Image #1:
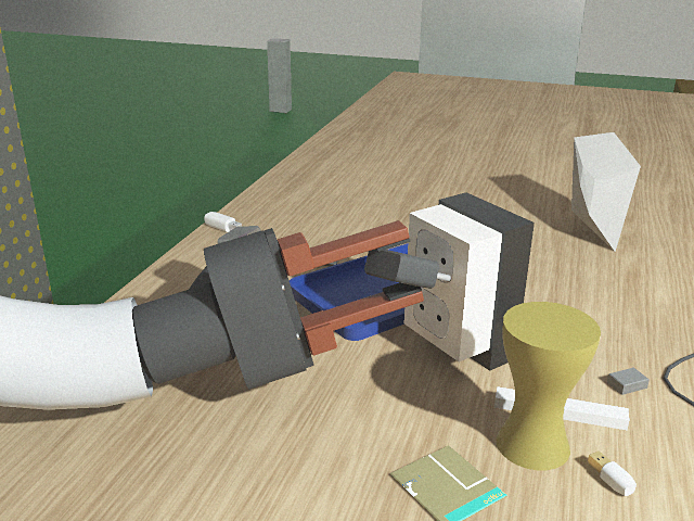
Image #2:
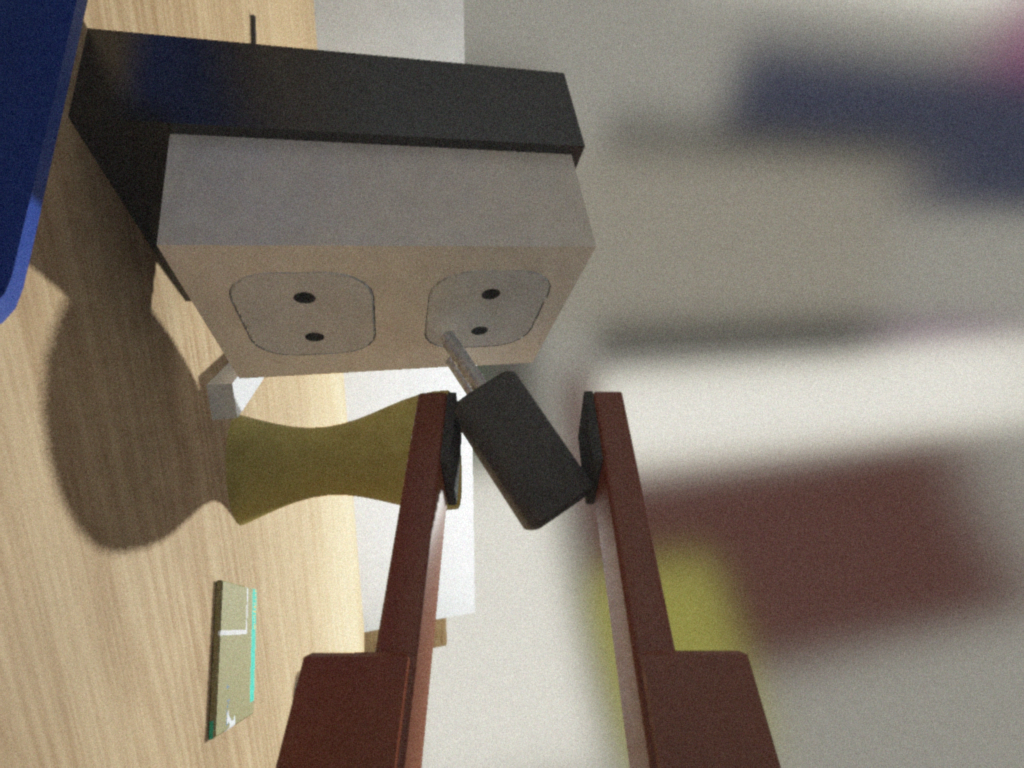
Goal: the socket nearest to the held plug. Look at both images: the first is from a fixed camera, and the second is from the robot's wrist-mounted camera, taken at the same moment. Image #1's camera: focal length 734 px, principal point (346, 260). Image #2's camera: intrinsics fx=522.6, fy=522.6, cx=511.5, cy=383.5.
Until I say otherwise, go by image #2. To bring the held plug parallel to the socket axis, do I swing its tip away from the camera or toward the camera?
away
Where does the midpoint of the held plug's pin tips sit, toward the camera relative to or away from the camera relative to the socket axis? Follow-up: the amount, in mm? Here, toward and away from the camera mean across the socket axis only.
away, 8 mm
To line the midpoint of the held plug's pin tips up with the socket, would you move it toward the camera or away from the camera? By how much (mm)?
toward, 8 mm
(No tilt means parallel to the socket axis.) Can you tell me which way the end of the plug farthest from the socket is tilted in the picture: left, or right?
Right
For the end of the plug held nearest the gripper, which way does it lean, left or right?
right
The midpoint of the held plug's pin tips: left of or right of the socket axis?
left
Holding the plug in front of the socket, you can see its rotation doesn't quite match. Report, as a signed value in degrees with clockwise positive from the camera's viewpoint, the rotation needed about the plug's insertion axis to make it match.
+12 degrees
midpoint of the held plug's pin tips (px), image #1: (438, 275)
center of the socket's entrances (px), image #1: (434, 256)
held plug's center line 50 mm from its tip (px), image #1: (387, 264)
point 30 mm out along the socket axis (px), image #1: (399, 266)
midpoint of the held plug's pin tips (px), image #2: (448, 347)
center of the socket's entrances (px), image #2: (484, 313)
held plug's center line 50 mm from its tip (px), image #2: (548, 497)
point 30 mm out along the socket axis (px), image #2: (501, 415)
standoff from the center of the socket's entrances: 4 mm
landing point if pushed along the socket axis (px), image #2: (446, 333)
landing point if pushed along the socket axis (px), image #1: (443, 274)
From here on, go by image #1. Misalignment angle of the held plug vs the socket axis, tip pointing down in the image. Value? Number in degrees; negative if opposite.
20
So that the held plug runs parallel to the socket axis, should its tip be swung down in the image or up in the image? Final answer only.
up
